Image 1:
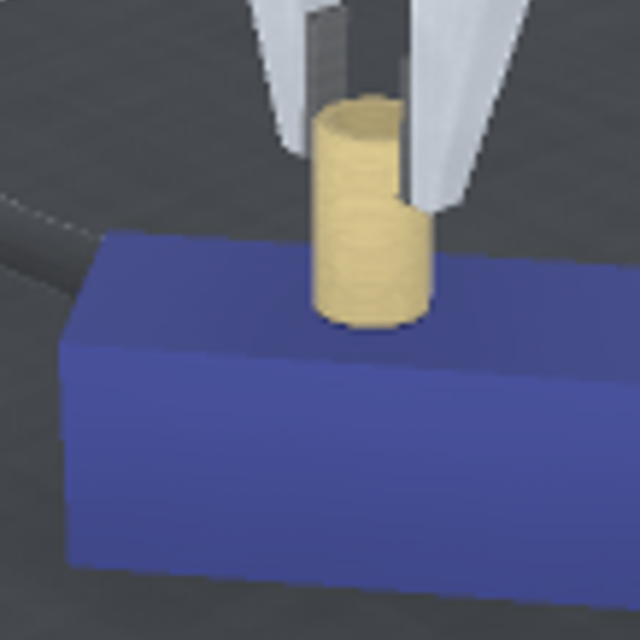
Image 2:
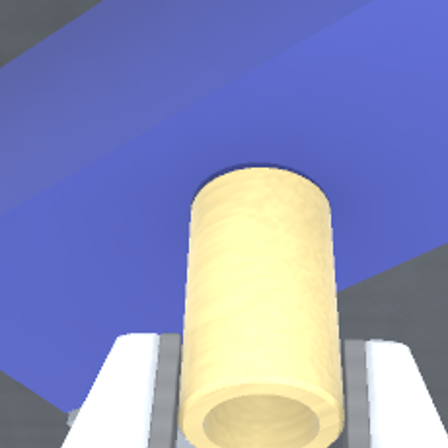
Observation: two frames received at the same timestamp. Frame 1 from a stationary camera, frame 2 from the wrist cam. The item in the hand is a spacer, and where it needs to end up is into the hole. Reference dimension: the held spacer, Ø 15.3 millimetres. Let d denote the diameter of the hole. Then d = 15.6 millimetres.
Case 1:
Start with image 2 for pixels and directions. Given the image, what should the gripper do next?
It's lined up and straight, so guide it straight in.
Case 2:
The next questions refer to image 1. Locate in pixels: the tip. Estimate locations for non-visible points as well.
(371,301)
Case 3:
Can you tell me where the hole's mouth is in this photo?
(372,304)
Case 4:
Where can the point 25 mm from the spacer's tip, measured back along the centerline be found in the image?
(373,121)
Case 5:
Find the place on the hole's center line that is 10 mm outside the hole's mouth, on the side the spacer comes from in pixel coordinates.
(372,235)
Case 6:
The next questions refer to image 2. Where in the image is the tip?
(260,215)
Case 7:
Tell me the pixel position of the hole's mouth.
(260,212)
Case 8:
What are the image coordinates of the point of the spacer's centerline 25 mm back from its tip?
(261,423)
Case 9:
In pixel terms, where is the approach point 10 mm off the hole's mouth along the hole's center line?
(257,285)
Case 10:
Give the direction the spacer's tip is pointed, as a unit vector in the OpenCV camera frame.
[0.00, -0.66, 0.75]
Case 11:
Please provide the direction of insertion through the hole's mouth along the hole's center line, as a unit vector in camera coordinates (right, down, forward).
[0.03, -0.64, 0.77]
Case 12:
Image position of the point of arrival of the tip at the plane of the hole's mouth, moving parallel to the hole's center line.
(260,213)
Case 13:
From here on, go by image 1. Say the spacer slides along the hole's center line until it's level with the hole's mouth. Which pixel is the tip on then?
(371,304)
